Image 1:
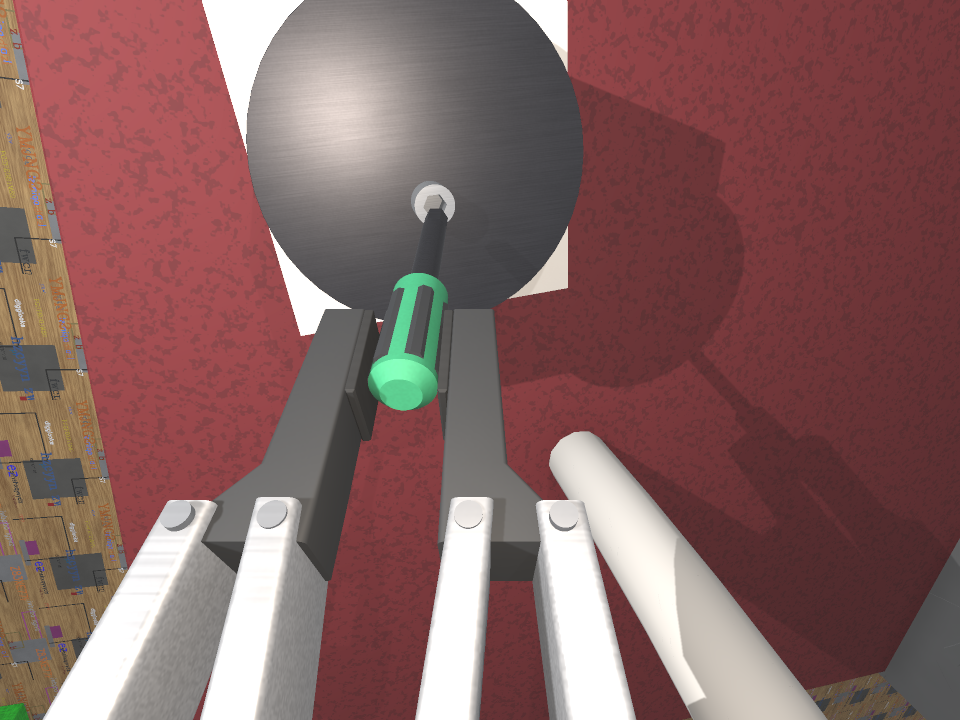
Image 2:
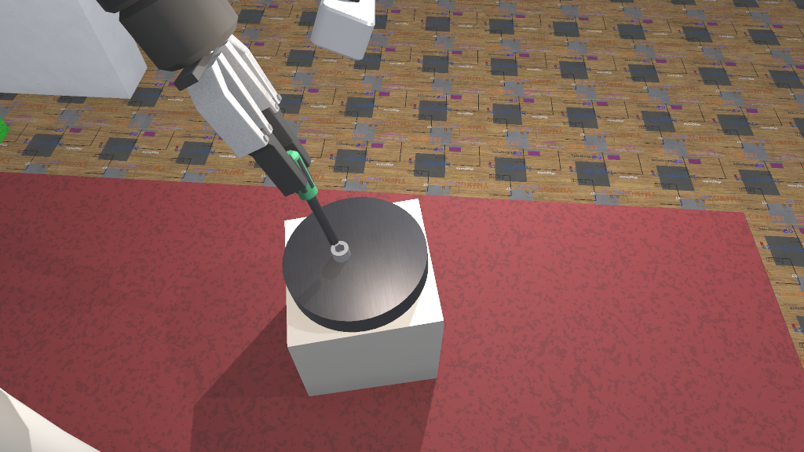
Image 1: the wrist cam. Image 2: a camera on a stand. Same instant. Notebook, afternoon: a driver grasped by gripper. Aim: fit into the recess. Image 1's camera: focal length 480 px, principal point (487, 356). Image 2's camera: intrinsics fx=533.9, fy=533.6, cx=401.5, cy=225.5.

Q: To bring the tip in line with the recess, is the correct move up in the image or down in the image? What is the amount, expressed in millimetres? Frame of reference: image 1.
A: Up, 2.7 mm

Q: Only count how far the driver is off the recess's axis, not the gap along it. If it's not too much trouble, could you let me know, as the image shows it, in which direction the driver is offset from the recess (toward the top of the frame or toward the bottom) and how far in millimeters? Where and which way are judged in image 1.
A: Toward the bottom of the frame, 2.7 mm
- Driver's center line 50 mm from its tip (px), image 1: (422, 289)
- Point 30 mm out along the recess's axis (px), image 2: (333, 228)

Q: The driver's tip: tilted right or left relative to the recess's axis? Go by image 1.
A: Right
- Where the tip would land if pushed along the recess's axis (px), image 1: (433, 213)
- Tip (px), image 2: (334, 242)
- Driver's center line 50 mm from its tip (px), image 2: (310, 197)
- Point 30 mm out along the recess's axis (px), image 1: (450, 221)

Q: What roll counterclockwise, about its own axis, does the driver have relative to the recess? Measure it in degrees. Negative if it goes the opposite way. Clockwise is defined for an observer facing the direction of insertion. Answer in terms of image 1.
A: -3
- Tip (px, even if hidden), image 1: (436, 217)
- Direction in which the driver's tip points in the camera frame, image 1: [0.00, -0.63, 0.78]
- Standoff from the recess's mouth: 7.9 mm

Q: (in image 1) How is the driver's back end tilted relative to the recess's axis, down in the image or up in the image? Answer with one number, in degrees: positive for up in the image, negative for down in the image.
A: -12
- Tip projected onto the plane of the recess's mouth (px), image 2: (336, 247)
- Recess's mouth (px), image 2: (339, 248)

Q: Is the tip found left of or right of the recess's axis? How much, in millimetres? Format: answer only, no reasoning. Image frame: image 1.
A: Left, 0.9 mm

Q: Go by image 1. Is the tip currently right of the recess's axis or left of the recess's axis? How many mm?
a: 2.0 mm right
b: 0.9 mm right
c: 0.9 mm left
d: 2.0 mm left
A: c
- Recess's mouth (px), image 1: (435, 205)
